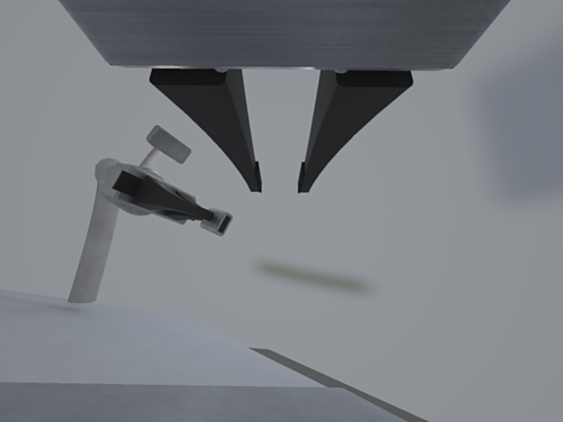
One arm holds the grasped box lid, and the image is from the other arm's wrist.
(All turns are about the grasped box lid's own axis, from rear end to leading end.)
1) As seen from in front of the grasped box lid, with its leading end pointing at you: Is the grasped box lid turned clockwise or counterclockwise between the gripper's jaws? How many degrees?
Clockwise, 6.4°

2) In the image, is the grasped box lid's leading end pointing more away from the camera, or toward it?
Toward
